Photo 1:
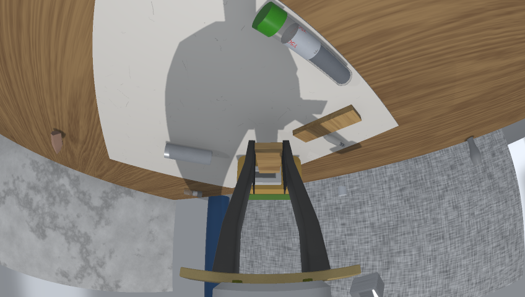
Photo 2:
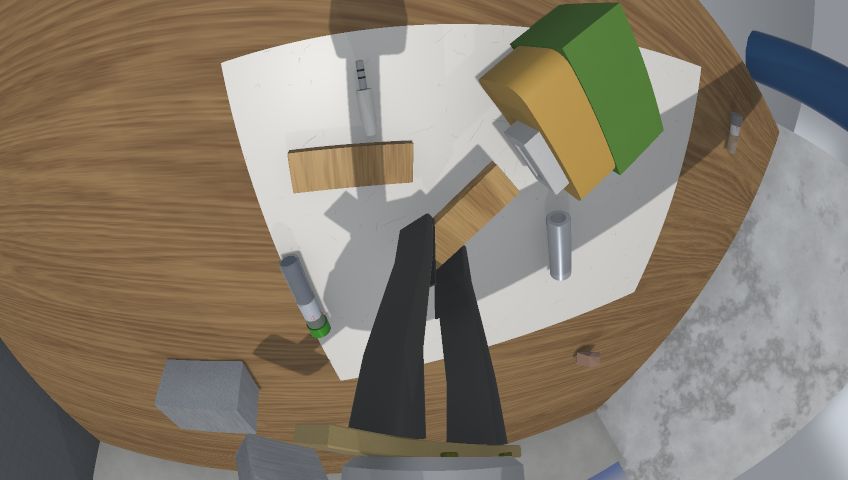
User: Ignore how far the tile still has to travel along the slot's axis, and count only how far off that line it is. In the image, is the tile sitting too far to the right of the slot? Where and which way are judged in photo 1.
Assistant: Yes
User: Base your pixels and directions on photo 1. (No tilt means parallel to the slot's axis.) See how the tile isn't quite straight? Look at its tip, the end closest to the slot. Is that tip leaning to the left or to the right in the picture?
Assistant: Right
